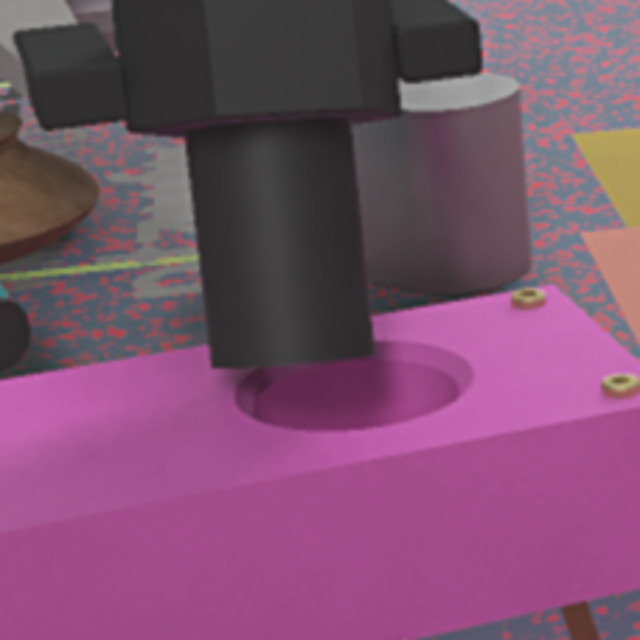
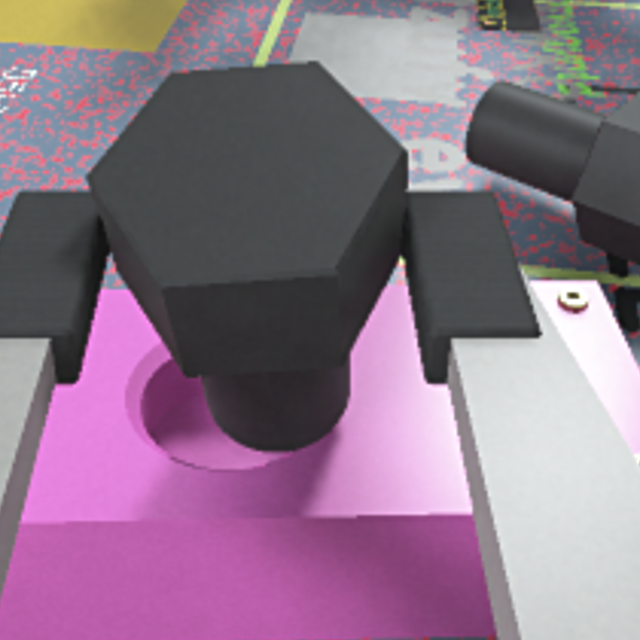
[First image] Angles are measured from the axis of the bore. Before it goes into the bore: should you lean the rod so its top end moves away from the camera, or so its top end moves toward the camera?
toward

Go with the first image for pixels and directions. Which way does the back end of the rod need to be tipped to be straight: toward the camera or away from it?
The back end needs to be tipped toward the camera.

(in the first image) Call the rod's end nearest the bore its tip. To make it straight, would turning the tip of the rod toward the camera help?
No

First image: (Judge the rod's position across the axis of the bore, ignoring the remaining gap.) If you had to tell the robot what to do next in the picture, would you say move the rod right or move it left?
I'd say move it right.
